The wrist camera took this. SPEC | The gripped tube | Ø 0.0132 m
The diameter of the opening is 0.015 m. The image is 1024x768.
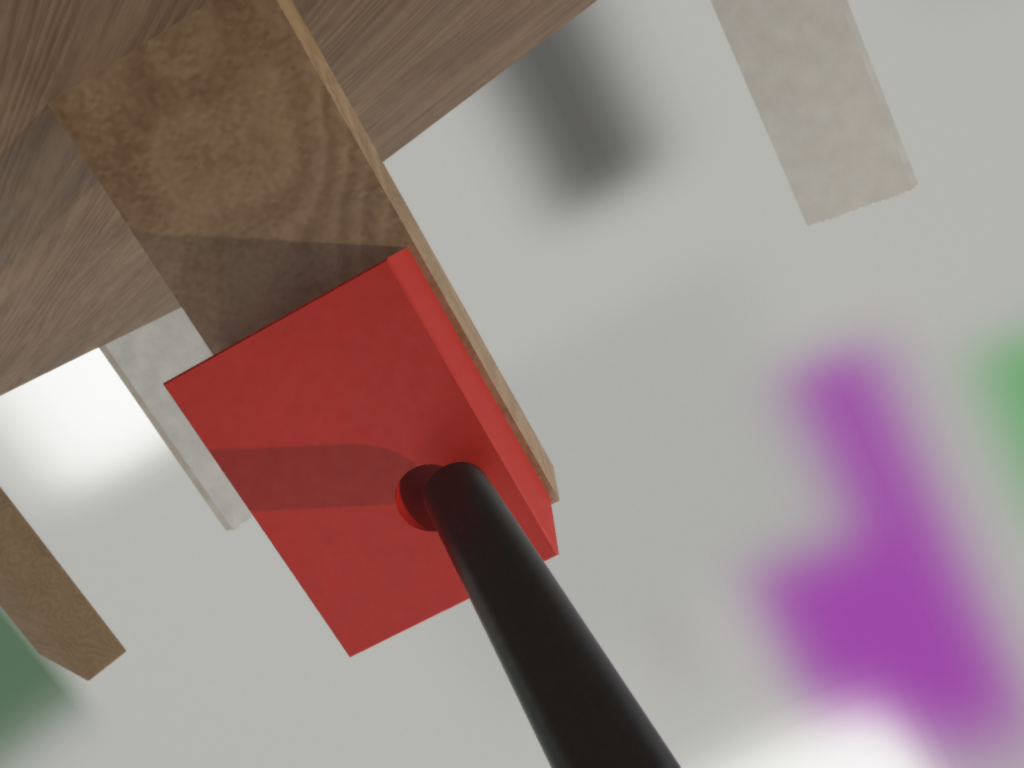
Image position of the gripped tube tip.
(456, 491)
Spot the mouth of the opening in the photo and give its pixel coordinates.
(431, 498)
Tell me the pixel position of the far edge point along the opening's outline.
(424, 530)
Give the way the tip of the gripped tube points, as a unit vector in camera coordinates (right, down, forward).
[-0.35, -0.38, 0.86]
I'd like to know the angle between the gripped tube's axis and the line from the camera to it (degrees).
35
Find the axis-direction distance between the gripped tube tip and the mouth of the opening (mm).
7.9
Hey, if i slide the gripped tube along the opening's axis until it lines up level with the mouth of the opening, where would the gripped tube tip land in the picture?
(458, 476)
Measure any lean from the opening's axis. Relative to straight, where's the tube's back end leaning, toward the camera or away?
It's leaning away from the camera.
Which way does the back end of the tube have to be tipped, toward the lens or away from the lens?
Toward the lens
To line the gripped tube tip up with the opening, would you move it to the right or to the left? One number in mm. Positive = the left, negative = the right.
4.6
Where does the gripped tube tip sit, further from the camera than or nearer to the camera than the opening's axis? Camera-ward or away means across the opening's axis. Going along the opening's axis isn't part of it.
nearer
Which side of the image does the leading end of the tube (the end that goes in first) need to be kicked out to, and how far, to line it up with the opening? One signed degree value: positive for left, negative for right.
-21°
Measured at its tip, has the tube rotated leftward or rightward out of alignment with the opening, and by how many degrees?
Leftward, 21°
